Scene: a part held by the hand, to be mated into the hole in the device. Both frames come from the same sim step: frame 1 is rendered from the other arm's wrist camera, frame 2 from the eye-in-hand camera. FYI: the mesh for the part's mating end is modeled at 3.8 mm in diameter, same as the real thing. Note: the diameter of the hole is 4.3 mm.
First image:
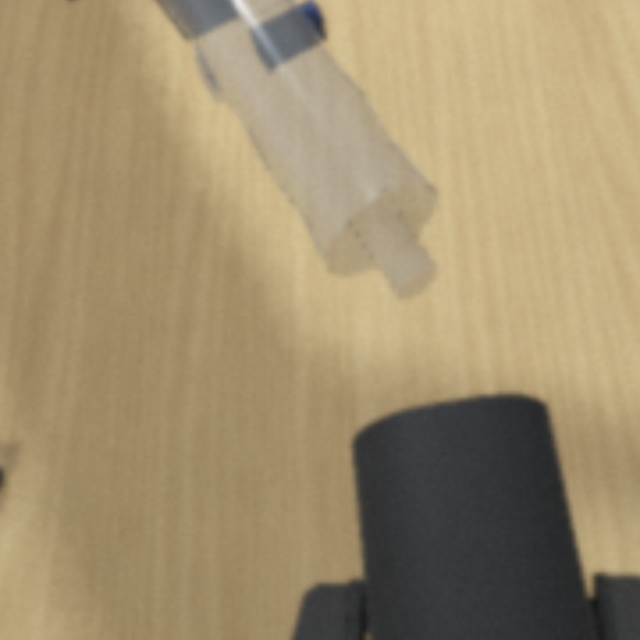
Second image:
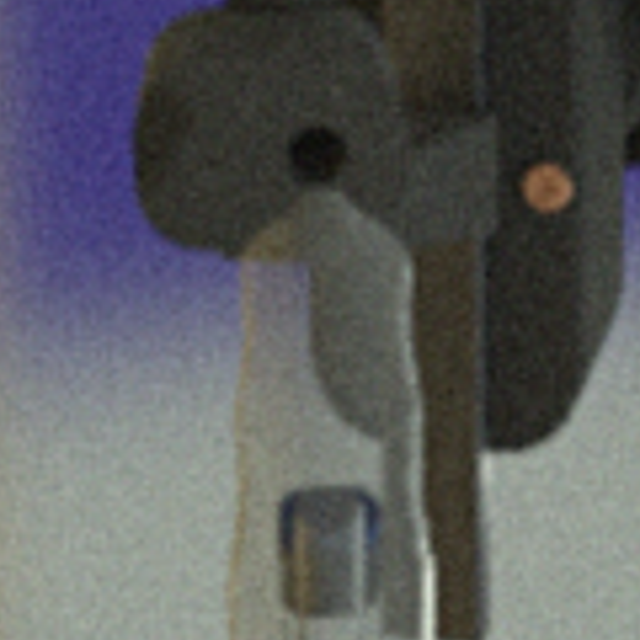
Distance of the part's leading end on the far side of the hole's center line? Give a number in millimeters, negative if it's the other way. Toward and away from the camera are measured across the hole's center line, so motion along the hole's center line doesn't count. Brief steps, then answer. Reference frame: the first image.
The first image: tip at [418, 283], hole at [444, 433]
The second image: tip at [324, 211], hole at [316, 155]
Let g be the gap along the axis, d the offset away from the first image's camera, and s the offset to the right in the first image
s ≈ -0.3 mm
In the first image it looks 10.5 mm out along the axis: 0.96 g - 0.29 d = 10.5
In the second image it looks 0.0 mm across the axis (right is positive): -0.98 d + 0.18 s = 0.0
Solving: g = 10.9 mm, d = -0.1 mm
Answer: -0.1
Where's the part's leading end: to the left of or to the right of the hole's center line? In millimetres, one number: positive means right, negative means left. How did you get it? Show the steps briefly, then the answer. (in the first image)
Tip at [418, 283], hole at [444, 433]
Gap along the axis ≈ 11.0 mm
Pushed straight in, it lands at [441, 434]
Its miss has a component of 3.6 px left
Scale that way ≈ 14.16 px/mm
Offset = 3.6 / 14.16 = 0.3 mm
Answer: -0.3
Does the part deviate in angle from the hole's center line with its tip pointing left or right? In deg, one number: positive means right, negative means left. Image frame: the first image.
25
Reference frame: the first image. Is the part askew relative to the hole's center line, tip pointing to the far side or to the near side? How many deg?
near side, 1°
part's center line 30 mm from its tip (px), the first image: [245, 27]
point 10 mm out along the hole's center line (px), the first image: [423, 295]
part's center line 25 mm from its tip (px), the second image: [329, 559]
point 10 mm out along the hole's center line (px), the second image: [323, 202]
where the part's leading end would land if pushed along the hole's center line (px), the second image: [316, 158]
